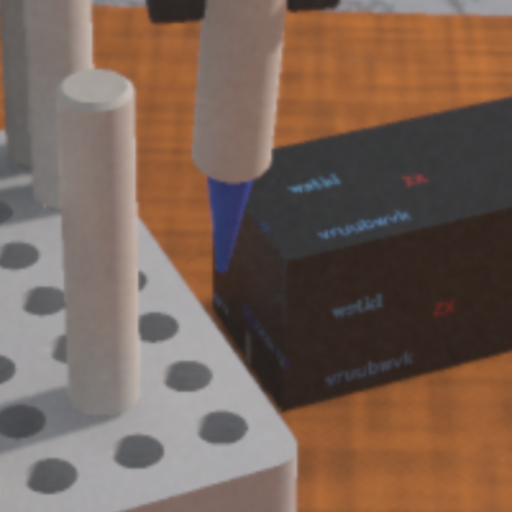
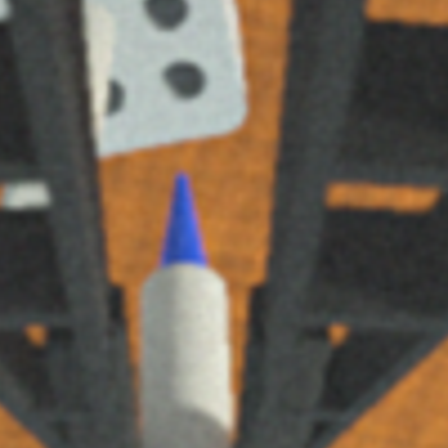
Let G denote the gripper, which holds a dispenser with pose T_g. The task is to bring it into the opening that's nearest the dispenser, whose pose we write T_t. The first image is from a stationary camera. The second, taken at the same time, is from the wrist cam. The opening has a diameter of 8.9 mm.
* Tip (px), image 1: (221,268)
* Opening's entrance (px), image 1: (221,427)
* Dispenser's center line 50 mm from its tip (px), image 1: (241,37)
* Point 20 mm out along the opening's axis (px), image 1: (222,334)
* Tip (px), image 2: (181,176)
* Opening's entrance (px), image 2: (183,81)
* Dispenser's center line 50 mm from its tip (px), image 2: (185,424)
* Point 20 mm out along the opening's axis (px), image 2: (182,130)
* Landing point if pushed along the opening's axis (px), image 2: (181,85)
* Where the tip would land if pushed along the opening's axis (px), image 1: (221,431)

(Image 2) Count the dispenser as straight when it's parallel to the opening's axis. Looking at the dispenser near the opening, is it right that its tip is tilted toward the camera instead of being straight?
Yes

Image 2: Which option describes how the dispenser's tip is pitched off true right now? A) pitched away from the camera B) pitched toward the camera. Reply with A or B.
B

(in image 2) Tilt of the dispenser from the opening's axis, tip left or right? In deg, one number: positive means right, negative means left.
-1
